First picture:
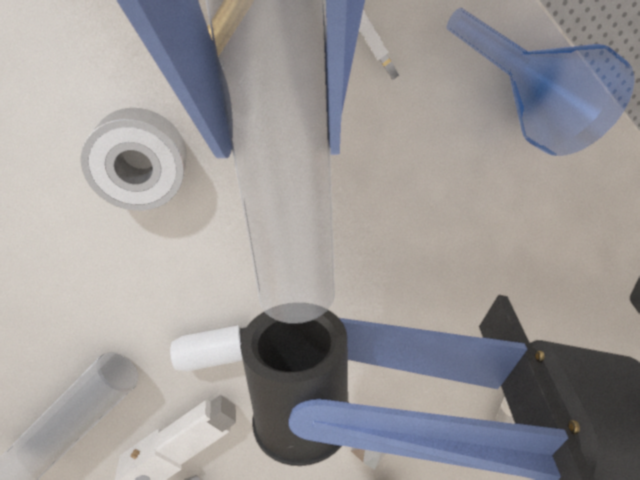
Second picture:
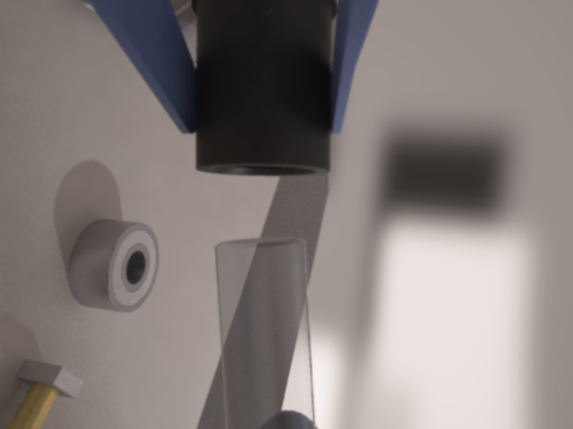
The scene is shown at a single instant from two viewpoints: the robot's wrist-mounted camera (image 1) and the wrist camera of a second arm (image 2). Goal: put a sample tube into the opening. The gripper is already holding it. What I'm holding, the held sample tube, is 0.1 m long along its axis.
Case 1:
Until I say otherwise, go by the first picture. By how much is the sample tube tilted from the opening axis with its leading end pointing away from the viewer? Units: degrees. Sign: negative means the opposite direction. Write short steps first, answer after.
Leading end at (297, 295)
50 mm back along its center line: (283, 167)
If it were straight, that would be at (284, 161)
The difference has a component of 5.7 px toward the viewer
At about 1.6 px/mm, that's 5.7 / 1.6 = 3.6 mm
Its back end leans asin(3.6 / 50) = 4° that way, so its leading end points away from the viewer
Answer: 4
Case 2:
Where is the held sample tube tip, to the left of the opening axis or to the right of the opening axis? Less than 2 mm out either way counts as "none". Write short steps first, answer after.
Leading end at (297, 295), opening at (294, 338)
Gap along the axis ≈ 20.0 mm
Pushed straight in, it lands at (301, 337)
Its miss has a component of 7.2 px to the right
Scale that way ≈ 2.77 px/mm
Offset = 7.2 / 2.77 = 2.6 mm
Answer: right
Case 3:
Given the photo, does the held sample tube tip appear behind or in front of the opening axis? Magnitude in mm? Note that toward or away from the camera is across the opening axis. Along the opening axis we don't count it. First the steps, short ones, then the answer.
The first picture: leading end at (297, 295), opening at (294, 338)
The second picture: leading end at (259, 240), opening at (263, 171)
Let g be the gap along the axis, d the offset away from the first picture's camera, and s the offset to the right in the first picture
s ≈ 2.6 mm
In the first picture it looks 14.1 mm out along the axis: 0.69 g + 0.72 d - 0.01 s = 14.1
In the second picture it looks 19.7 mm out along the axis: 1.0 g + 0.02 d - 0.09 s = 19.7
Solving: g = 19.9 mm, d = 0.5 mm
Answer: behind, 0.5 mm
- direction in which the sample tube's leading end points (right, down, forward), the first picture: [0.03, 0.77, 0.63]
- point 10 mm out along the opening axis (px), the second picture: (263, 205)
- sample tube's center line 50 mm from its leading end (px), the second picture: (270, 412)
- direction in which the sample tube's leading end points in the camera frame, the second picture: [-0.06, -1.00, -0.02]
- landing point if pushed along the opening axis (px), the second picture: (260, 170)
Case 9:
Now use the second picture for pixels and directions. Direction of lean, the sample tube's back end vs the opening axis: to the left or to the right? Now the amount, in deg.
right, 4 deg
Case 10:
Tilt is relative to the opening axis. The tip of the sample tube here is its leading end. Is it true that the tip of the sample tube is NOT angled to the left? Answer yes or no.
no
